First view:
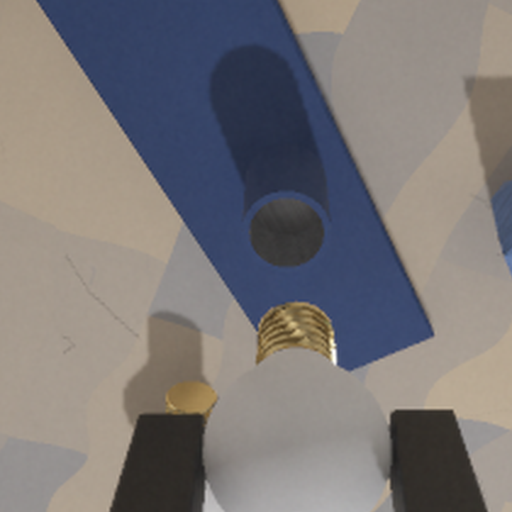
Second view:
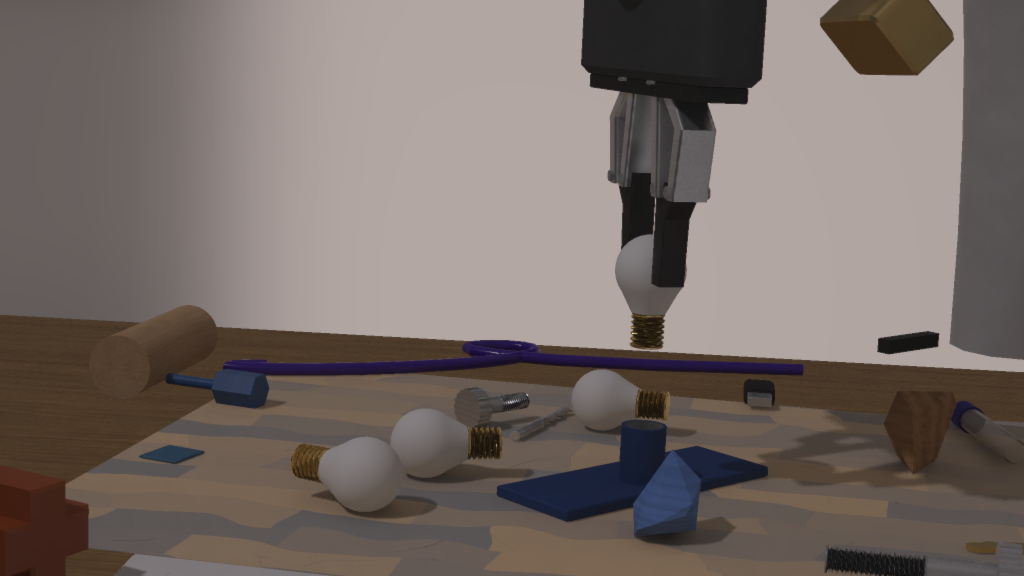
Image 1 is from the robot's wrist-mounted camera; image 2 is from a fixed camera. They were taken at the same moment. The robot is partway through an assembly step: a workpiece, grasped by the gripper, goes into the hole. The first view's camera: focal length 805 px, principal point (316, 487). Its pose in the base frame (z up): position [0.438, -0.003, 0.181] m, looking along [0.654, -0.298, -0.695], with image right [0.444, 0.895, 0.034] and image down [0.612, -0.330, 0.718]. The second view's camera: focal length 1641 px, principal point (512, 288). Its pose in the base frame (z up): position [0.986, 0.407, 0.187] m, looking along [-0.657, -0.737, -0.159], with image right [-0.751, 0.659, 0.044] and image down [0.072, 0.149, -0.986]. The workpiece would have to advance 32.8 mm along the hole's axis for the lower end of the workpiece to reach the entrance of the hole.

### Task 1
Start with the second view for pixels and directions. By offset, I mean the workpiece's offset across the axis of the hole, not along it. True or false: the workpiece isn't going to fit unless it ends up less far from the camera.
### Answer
False

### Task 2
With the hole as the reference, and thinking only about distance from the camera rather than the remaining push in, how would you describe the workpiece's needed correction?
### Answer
Further from the camera

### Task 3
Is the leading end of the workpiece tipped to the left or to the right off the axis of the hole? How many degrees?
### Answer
0°

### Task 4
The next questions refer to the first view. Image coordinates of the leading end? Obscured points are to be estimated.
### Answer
(295, 332)

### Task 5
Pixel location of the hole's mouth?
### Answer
(286, 234)

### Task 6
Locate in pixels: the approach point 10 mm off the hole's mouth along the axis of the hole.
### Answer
(287, 259)

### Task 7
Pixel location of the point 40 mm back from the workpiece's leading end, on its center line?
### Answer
(298, 494)

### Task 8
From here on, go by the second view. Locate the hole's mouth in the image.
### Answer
(644, 425)

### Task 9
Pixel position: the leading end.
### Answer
(646, 346)

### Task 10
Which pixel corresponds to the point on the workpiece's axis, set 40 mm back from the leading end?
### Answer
(652, 248)

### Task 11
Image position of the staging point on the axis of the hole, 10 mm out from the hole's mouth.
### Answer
(645, 401)

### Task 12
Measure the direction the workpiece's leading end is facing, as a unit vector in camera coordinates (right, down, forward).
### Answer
[-0.04, 0.99, 0.15]

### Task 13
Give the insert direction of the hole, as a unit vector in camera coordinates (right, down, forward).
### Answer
[-0.04, 0.99, 0.16]

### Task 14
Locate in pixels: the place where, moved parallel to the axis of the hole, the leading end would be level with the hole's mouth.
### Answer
(641, 426)

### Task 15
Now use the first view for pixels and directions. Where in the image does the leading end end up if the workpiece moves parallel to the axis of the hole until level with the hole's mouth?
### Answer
(293, 240)
